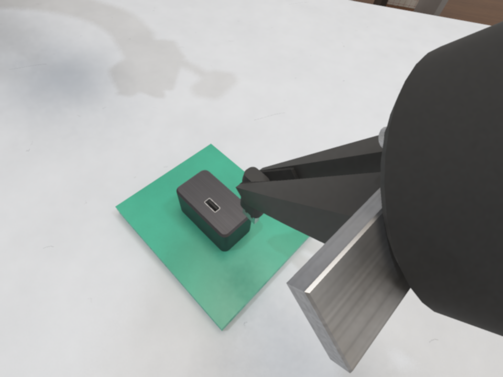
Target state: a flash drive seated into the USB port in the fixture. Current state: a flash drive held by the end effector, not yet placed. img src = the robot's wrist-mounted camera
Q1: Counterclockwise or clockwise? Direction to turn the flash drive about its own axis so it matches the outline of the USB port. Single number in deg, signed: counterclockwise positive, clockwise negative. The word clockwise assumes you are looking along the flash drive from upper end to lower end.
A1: 3
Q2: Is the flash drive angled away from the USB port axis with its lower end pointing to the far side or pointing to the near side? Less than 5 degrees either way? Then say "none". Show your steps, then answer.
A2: Lower end at x=250, y=216
30 mm back along its center line: x=254, y=192
If it were straight, that would be at x=254, y=192
The difference has a component of 0.0 px to the far side
At about 1.44 px/mm, that's 0.0 / 1.44 = 0.0 mm
Its upper end leans asin(0.0 / 30) = 0° that way
Answer: none
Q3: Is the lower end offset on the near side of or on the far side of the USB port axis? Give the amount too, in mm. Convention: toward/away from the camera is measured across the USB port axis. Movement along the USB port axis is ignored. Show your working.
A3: Lower end at x=250, y=216, USB port at x=212, y=205
Gap along the axis ≈ 29.5 mm
Pushed straight in, it lands at x=247, y=234
Its miss has a component of 28.8 px to the near side
Scale that way ≈ 1.14 px/mm
Offset = 28.8 / 1.14 = 25.3 mm
Answer: 25.3 mm to the near side
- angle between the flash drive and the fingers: 41 degrees
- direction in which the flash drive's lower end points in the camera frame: [-0.08, 0.55, 0.83]
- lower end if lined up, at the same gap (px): x=210, y=184
